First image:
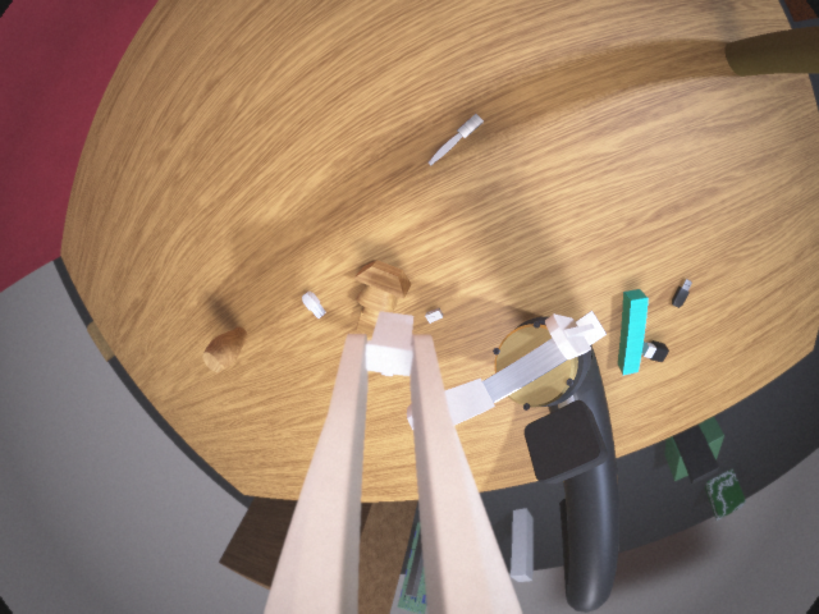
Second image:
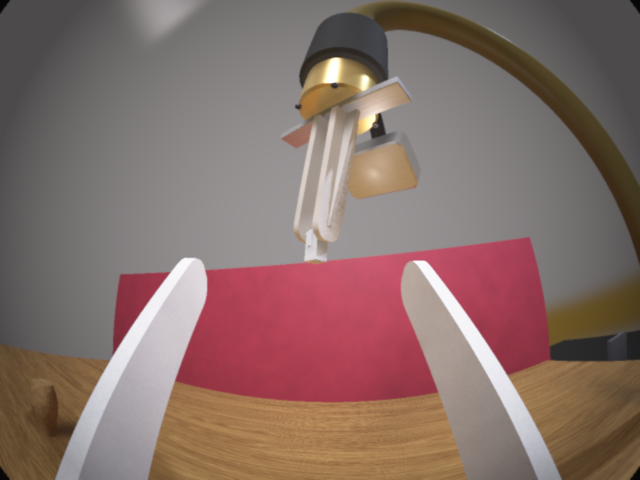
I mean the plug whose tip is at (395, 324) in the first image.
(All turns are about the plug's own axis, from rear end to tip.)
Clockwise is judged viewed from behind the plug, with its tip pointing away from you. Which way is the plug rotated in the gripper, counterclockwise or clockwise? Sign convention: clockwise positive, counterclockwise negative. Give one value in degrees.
4.4
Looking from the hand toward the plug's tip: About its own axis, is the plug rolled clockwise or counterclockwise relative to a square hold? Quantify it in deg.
clockwise, 4.4 degrees
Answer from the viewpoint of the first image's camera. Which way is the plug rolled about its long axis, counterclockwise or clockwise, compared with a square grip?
clockwise
